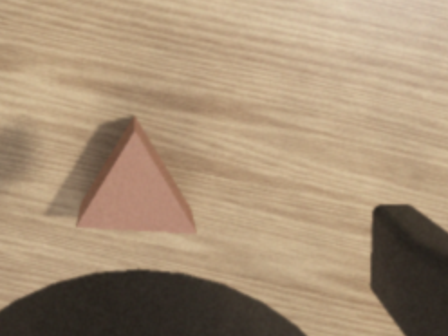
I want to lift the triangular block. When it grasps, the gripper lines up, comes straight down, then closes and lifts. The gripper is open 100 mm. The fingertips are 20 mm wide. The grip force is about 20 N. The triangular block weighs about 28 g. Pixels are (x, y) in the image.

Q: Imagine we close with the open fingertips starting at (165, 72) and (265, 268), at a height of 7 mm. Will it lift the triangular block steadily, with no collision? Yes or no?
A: No
